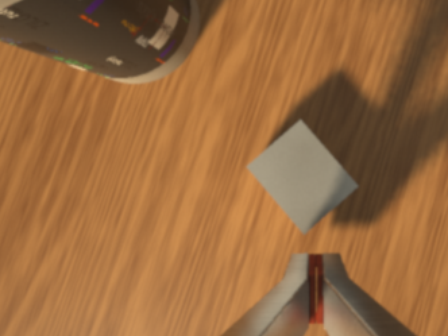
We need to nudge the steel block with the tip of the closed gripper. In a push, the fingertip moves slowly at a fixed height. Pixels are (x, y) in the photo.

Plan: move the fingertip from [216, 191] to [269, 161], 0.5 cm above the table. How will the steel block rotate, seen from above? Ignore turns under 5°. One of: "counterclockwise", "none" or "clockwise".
clockwise

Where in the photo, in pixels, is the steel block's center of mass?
[303, 174]

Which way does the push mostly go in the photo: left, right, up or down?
right
